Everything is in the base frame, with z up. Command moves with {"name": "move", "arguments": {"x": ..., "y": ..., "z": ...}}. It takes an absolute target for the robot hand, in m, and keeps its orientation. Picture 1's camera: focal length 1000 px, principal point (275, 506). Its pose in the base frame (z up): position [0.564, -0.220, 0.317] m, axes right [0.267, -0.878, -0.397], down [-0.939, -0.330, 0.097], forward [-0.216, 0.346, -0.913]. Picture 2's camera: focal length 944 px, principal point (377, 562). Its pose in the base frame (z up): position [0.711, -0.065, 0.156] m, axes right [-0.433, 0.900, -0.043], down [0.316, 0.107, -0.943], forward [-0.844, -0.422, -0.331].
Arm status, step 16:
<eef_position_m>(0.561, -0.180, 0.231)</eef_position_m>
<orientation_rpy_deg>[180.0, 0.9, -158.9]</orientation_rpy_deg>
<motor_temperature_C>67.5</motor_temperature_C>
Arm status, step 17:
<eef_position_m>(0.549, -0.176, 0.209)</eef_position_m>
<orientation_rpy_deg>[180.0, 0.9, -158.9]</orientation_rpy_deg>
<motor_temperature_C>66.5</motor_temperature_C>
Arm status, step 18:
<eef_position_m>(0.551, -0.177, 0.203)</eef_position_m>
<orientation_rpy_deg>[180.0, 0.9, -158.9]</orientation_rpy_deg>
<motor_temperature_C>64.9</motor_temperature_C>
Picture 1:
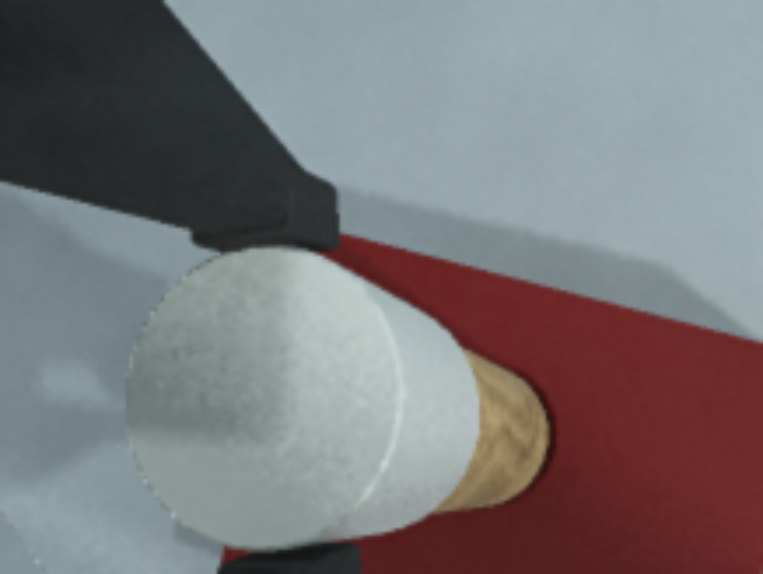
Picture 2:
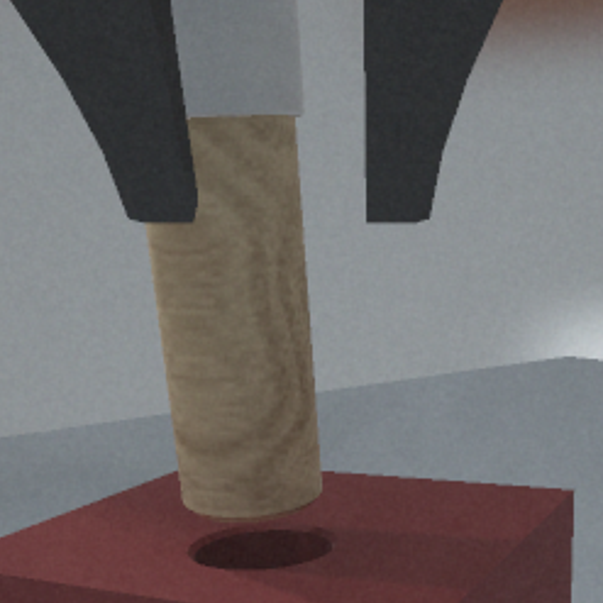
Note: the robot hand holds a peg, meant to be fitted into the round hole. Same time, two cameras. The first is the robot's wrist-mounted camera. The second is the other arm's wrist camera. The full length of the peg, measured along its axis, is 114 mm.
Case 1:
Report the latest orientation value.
[180.0, 0.9, -158.9]

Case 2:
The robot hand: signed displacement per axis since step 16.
(-0.010, 0.003, -0.028)
